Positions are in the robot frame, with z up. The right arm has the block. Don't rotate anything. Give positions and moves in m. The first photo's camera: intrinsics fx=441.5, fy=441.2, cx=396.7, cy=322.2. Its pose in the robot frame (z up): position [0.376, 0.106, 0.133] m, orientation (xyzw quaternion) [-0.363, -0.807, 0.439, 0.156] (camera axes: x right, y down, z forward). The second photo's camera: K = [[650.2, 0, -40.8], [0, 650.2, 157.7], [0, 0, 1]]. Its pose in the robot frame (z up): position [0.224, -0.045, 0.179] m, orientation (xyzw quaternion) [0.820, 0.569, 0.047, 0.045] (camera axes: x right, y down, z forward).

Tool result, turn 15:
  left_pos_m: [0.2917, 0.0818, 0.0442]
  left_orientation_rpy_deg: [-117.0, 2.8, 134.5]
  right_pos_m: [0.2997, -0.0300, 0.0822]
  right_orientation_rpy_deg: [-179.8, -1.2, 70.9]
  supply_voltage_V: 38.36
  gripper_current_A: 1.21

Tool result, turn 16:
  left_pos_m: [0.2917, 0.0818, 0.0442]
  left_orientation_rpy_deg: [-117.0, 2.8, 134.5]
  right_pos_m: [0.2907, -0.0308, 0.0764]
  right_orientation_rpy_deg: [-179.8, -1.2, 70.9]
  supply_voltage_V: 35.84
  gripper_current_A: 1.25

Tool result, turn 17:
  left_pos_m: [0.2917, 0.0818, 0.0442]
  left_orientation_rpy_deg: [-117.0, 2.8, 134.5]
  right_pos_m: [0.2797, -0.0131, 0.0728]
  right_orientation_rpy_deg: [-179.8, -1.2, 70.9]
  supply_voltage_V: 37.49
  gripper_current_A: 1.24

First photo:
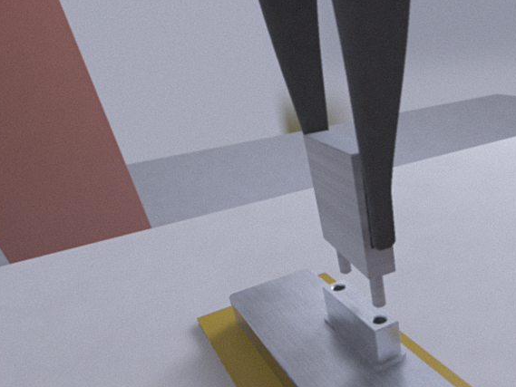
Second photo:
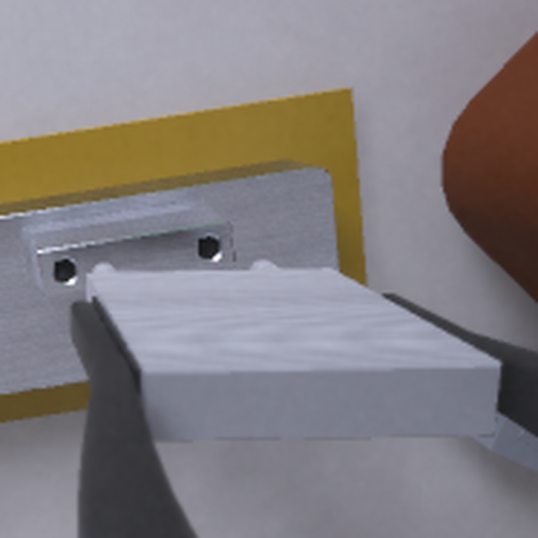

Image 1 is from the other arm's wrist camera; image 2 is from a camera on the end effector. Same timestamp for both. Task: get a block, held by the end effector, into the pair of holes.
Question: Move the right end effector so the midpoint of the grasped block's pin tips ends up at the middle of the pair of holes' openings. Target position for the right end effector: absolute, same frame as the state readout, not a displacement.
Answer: [0.2778, -0.0193, 0.0625]
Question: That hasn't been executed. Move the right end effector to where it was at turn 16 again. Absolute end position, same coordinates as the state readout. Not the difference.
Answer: [0.2907, -0.0308, 0.0764]
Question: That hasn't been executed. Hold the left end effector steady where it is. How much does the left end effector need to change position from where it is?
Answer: [0.0000, 0.0000, 0.0000]
